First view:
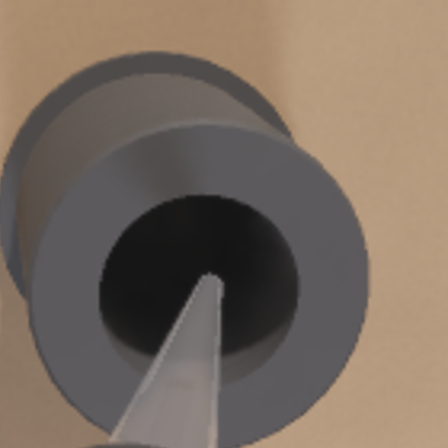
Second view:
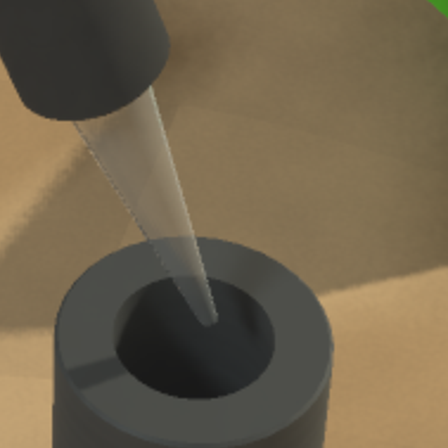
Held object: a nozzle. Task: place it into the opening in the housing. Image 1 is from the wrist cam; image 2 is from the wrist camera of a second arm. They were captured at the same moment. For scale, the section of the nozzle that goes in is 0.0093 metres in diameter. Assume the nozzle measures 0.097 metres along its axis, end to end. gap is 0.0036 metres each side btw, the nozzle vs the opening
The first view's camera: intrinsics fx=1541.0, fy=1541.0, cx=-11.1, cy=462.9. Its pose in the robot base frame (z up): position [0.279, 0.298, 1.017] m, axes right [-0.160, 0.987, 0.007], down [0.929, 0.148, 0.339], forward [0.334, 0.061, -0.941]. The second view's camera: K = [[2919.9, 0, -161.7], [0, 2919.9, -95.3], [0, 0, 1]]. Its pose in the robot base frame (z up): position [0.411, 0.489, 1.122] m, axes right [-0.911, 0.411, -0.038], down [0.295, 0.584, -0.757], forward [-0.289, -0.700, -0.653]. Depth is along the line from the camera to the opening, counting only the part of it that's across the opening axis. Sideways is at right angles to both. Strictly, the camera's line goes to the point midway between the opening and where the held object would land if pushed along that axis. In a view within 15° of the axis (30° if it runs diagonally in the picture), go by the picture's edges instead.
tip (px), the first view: [210, 284]
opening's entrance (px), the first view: [198, 294]
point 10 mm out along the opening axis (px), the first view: [216, 325]
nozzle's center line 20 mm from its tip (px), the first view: [173, 413]
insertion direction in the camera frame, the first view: [-0.01, -0.34, 0.94]
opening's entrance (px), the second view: [193, 336]
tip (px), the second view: [208, 319]
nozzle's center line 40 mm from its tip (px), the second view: [78, 32]
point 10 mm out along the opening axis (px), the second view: [197, 269]
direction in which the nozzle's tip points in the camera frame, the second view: [0.37, 0.75, 0.55]
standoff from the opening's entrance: 2 mm
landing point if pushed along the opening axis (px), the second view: [207, 333]
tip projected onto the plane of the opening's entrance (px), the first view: [206, 278]
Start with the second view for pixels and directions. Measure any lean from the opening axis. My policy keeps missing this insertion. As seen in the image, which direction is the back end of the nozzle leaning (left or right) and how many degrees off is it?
Left, 20 degrees
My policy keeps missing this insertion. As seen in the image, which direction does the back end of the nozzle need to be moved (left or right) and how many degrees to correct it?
Right, 20 degrees
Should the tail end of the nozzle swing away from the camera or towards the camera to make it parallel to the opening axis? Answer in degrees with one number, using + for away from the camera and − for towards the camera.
-2
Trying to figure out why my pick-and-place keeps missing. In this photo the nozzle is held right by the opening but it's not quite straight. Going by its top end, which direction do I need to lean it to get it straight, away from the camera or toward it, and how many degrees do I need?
Toward the camera, 2°
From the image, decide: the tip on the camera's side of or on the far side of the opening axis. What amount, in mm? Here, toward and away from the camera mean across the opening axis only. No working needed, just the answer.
0 mm
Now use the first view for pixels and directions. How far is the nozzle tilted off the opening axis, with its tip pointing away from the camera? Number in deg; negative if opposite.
-4
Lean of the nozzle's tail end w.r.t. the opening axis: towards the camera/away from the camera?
away
